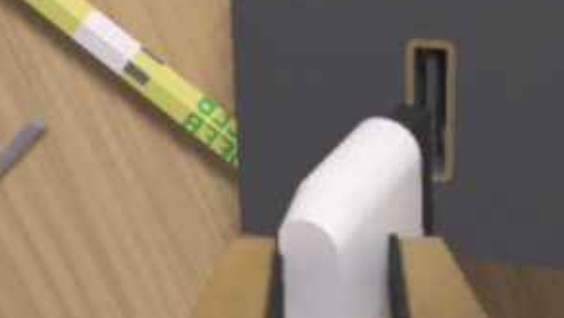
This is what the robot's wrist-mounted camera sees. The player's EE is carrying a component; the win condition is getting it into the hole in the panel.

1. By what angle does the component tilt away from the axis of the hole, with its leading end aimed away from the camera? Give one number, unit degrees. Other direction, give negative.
-10
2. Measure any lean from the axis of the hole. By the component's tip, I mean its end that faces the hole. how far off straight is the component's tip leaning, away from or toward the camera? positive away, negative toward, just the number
-10°
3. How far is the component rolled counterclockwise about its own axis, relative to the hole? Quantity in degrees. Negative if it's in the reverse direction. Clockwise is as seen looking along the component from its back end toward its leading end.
0
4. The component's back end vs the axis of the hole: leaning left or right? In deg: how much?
left, 12°
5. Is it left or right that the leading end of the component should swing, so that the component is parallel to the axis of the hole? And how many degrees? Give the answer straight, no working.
left, 12°
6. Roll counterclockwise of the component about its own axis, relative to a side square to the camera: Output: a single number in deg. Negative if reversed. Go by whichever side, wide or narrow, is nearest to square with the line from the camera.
+34
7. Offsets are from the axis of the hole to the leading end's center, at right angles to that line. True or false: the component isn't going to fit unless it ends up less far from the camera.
True
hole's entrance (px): [429, 111]
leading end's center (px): [417, 168]
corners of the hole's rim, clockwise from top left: [414, 46], [447, 48], [445, 175], [413, 172]
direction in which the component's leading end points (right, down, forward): [0.47, -0.36, 0.81]
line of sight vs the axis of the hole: 25°
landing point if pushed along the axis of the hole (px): [430, 133]
